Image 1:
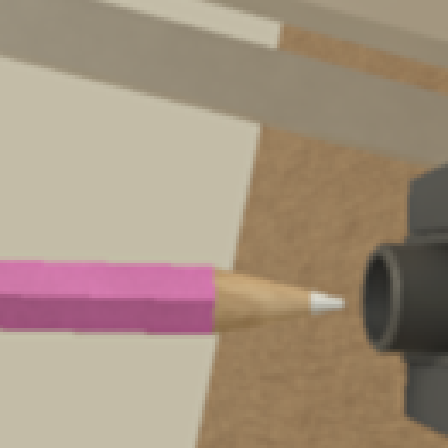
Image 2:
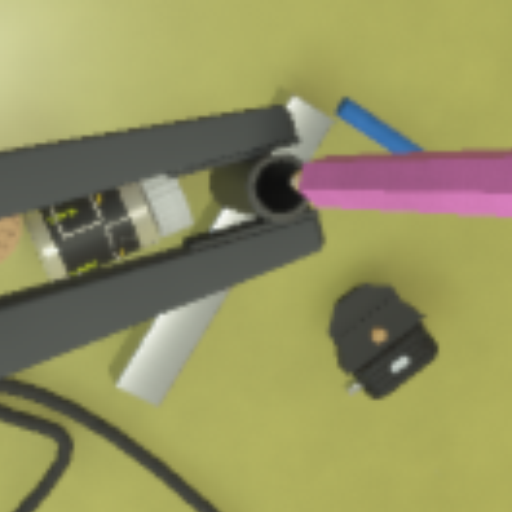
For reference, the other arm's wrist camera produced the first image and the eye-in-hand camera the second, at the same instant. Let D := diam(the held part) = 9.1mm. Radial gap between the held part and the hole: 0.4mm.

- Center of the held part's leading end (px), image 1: (342, 304)
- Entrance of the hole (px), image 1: (377, 298)
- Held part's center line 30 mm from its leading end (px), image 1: (80, 297)
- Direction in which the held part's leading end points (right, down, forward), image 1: [1.00, 0.02, 0.07]
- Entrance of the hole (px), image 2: (281, 186)
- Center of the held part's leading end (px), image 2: (292, 181)
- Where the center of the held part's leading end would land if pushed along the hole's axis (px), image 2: (288, 180)
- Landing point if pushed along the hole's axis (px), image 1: (372, 304)
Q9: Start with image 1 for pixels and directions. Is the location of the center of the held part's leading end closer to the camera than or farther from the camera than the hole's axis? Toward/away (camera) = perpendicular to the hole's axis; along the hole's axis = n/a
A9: Farther
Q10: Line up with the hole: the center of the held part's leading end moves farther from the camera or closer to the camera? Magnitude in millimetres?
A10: Closer, 1.6 mm
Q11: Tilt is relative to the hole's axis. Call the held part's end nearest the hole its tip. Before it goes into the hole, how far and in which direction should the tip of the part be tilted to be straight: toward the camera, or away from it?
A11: 7° away from the camera
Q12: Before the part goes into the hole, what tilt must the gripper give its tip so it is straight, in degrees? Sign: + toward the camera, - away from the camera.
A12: -7°
